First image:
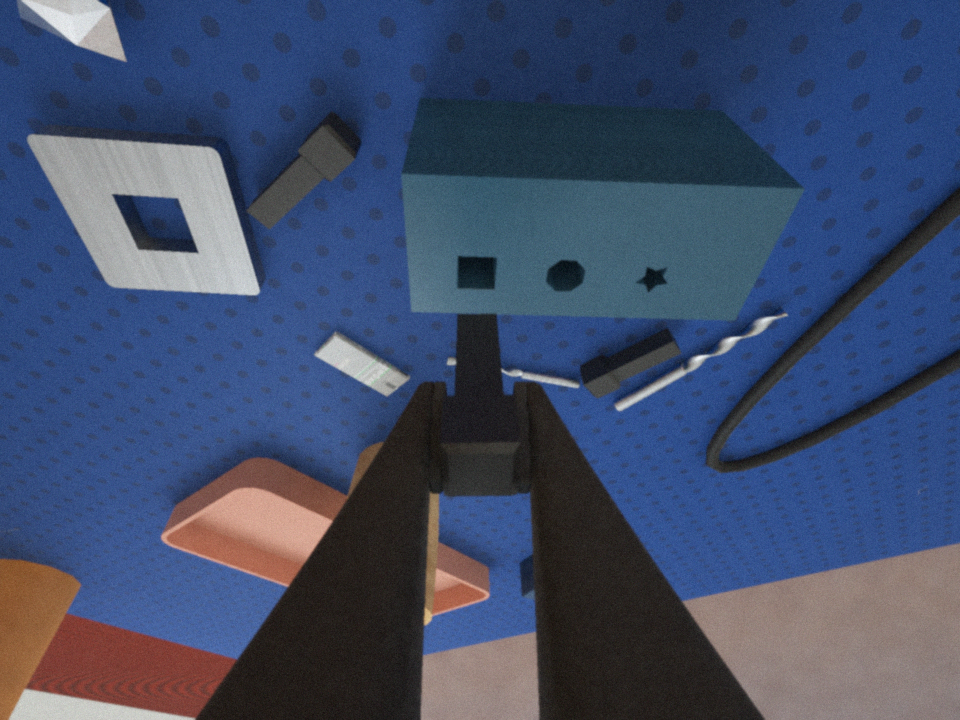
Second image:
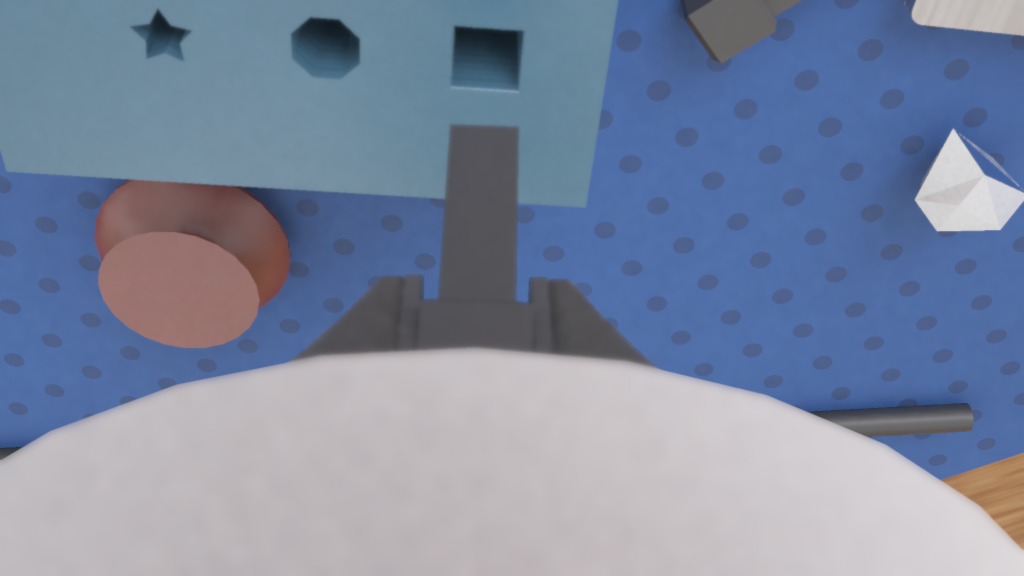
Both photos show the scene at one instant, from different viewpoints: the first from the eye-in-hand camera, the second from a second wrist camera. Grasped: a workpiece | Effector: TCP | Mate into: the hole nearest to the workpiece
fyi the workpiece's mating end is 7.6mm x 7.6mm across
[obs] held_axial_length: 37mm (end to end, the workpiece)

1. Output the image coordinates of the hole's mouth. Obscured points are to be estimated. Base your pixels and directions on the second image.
[486, 59]
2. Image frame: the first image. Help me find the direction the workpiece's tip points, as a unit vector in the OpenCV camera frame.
[-0.02, -0.59, 0.81]
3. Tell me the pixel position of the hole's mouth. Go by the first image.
[476, 273]
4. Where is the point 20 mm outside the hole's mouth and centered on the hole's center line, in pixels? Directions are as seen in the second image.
[484, 151]
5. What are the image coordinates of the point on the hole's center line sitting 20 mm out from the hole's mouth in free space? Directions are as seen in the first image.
[477, 332]
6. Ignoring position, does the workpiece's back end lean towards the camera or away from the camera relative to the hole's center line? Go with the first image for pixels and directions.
Towards
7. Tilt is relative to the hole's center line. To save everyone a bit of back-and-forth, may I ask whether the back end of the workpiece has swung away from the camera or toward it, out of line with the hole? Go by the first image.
Toward
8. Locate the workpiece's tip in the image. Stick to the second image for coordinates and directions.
[484, 150]
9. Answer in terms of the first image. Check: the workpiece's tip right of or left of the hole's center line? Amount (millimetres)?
0.0 mm
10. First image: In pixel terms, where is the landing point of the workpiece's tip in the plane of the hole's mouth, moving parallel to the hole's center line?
[476, 273]
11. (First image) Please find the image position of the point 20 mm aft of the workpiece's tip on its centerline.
[478, 395]
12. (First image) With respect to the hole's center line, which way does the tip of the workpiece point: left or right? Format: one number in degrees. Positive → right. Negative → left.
-0.5
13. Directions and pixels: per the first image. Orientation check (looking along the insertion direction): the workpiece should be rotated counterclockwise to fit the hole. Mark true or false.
False
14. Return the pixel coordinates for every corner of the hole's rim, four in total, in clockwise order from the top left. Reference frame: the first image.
[457, 256], [497, 257], [494, 289], [457, 288]
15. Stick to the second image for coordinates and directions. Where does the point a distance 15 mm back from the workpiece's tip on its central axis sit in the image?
[479, 250]
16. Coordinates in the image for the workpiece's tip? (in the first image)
[477, 330]
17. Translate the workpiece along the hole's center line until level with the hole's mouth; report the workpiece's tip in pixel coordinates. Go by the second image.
[486, 60]
